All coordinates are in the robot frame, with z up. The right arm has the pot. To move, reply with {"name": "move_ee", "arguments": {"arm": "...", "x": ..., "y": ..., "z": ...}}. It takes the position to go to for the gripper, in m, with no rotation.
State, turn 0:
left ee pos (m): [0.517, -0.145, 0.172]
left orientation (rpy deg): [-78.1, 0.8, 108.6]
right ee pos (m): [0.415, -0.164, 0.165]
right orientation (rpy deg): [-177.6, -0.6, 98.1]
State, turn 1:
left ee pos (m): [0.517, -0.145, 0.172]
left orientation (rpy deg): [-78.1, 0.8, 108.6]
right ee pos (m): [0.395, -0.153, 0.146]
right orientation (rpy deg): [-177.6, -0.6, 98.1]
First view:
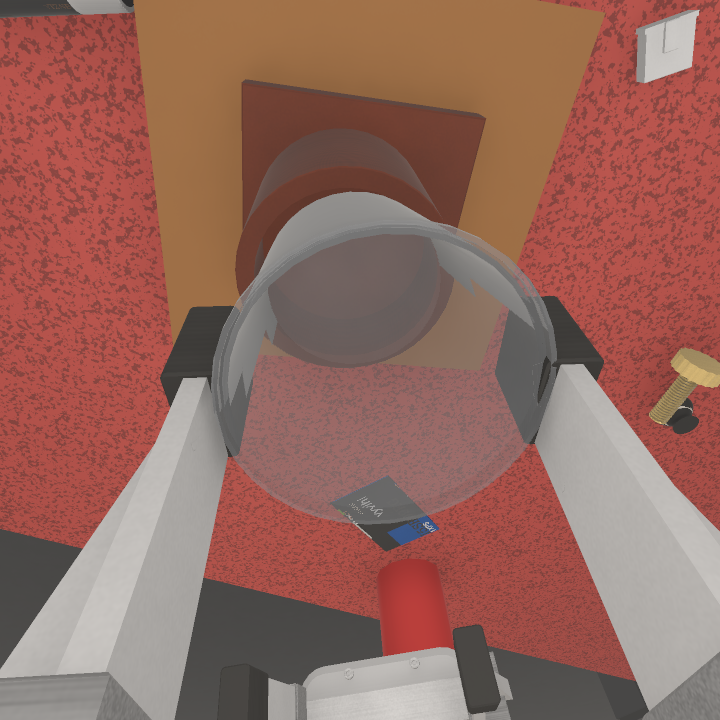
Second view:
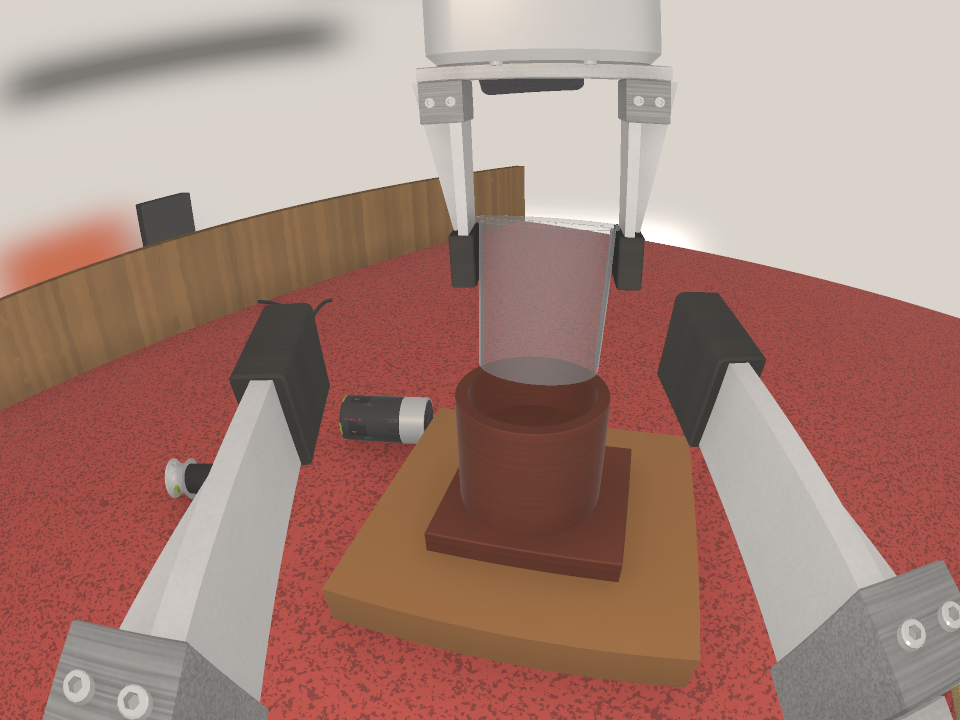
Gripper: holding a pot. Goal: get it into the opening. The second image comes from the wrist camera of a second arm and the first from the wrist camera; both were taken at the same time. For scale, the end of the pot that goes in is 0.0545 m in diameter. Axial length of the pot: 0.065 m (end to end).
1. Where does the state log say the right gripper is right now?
[0.395, -0.153, 0.146]
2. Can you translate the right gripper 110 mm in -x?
{"name": "move_ee", "arguments": {"arm": "right", "x": 0.285, "y": -0.153, "z": 0.146}}
